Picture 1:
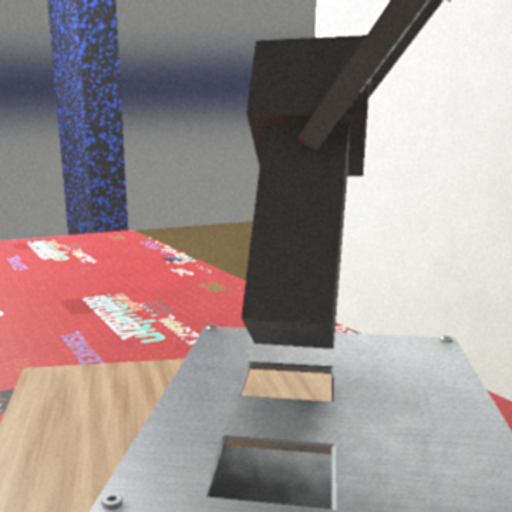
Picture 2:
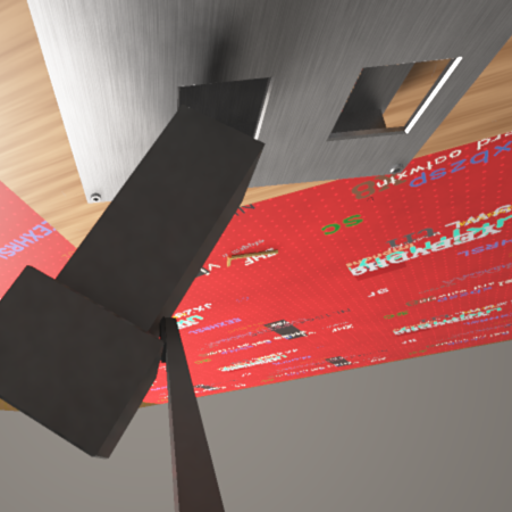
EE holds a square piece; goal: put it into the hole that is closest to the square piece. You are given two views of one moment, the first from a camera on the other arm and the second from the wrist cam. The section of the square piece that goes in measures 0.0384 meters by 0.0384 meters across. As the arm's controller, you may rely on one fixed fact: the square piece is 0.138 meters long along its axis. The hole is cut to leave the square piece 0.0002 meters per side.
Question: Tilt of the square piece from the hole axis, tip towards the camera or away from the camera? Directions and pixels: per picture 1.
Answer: towards
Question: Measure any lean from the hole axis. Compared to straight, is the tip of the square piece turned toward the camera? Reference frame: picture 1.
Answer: Yes
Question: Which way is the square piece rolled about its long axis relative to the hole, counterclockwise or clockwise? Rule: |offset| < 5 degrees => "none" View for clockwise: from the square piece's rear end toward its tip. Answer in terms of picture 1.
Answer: none
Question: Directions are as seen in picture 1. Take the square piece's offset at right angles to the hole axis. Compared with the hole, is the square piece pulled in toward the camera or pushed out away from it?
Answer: Pushed out
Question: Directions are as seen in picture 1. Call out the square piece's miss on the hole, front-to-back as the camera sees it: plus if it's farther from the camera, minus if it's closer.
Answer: +4.6 mm
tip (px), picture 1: (289, 335)
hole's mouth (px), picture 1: (287, 379)
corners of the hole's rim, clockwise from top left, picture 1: (250, 361), (331, 366), (331, 400), (239, 394)
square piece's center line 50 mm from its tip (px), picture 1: (299, 233)
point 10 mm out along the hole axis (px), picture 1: (288, 358)
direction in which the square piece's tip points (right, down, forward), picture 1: [-0.13, 0.96, -0.25]
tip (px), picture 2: (215, 156)
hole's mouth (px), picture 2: (220, 120)
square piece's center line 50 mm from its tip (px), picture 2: (160, 239)
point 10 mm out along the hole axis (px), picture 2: (222, 137)
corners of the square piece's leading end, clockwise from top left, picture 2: (184, 105), (263, 142), (241, 199), (176, 166)
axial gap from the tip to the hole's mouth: 19.5 mm
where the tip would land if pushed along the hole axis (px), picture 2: (210, 122)
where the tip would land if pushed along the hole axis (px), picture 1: (288, 375)
